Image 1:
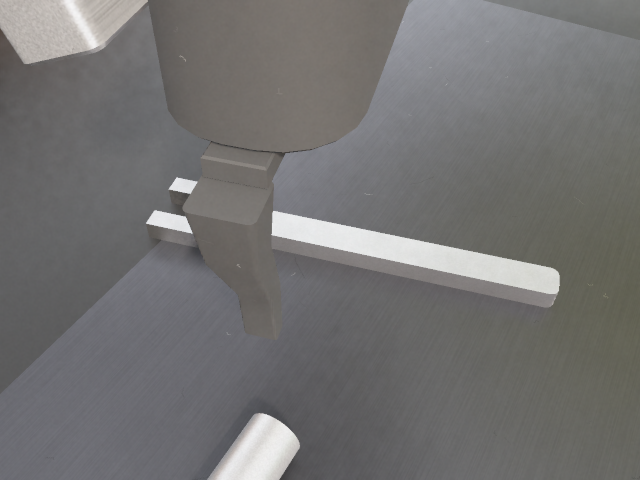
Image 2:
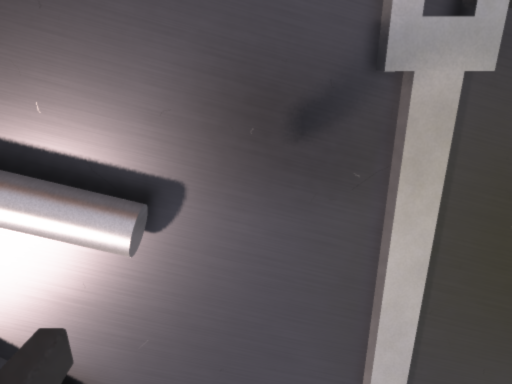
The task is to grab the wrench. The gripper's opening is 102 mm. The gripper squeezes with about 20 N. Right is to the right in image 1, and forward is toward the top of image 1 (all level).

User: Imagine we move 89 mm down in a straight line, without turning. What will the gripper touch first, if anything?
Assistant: The steel rod
